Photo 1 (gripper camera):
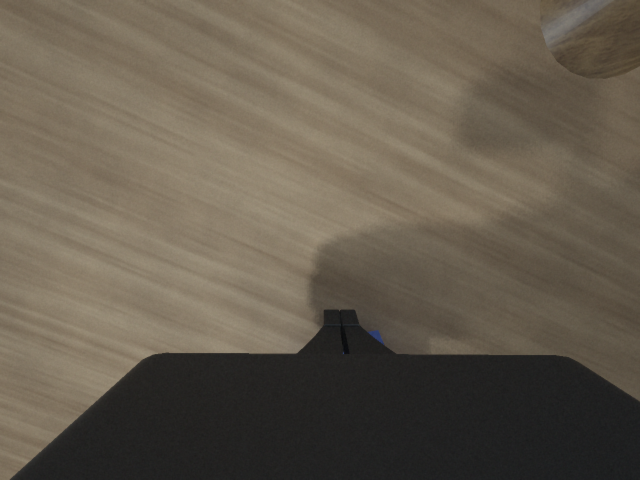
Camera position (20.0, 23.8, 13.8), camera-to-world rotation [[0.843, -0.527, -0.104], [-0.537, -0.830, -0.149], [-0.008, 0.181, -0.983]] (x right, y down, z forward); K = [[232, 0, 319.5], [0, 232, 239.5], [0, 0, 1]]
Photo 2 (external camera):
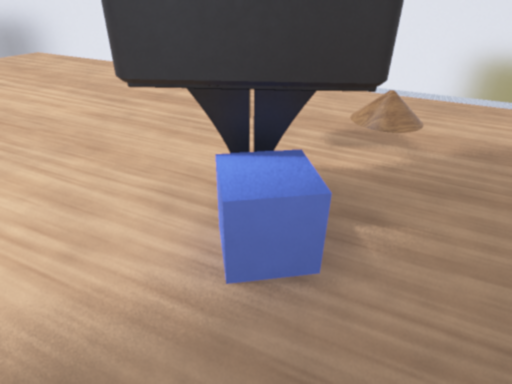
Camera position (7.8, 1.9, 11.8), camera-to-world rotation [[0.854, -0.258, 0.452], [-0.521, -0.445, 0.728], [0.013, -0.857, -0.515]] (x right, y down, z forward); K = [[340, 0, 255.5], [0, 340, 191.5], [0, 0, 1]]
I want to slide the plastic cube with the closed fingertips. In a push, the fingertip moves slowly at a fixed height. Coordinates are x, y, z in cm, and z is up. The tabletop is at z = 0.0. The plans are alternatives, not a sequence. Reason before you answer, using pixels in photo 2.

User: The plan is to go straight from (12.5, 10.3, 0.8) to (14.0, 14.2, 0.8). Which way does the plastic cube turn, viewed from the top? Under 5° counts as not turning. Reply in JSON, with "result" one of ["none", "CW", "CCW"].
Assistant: Center of mass: (266, 212)
Path: (241, 300) to (231, 237)
Looking along the push, its line passes 1.8 cm left of the center of mass.
Pushing on the left turns it clockwise.
Answer: {"result": "CW"}

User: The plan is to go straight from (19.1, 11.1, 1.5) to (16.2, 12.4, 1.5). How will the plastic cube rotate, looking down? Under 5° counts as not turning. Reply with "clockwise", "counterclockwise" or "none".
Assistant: Center of mass: (266, 212)
Path: (348, 227) to (288, 232)
Looking along the push, its line passes 0.7 cm left of the center of mass.
Pushing on the left turns it clockwise.
Answer: clockwise
